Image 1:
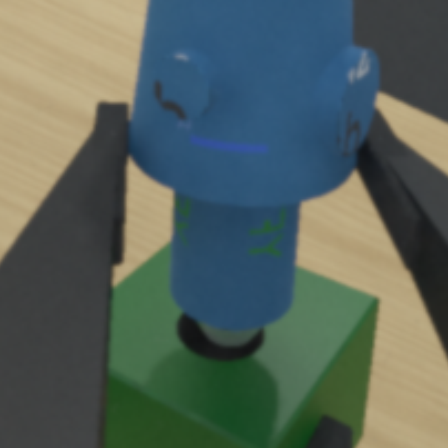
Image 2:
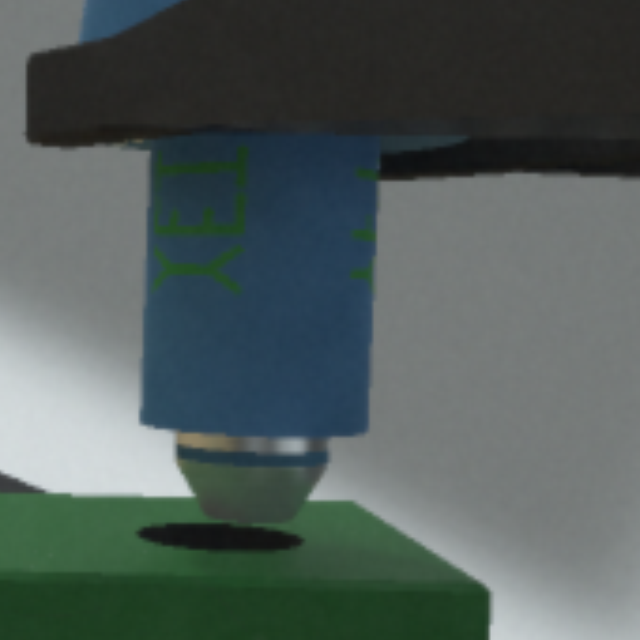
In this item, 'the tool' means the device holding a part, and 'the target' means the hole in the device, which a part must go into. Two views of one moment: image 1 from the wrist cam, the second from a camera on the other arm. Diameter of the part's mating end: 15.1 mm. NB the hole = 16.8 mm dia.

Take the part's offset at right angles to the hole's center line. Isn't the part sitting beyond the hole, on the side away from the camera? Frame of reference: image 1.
No
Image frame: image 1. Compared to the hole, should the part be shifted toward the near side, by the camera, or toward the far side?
Toward the far side, 2.8 mm.
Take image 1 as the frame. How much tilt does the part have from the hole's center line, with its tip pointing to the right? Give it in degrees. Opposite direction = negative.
0
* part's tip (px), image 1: (228, 329)
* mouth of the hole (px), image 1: (220, 329)
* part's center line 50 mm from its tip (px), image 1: (244, 76)
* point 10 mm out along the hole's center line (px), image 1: (222, 284)
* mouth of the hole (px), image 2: (219, 536)
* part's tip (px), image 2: (248, 516)
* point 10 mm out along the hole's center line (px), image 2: (223, 437)
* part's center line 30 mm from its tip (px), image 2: (261, 210)
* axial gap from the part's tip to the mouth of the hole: 2.4 mm
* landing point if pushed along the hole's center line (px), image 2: (247, 540)
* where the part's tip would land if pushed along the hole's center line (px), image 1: (227, 340)
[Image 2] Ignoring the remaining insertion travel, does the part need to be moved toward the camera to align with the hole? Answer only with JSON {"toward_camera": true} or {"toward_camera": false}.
{"toward_camera": false}
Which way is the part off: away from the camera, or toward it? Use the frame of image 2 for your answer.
toward
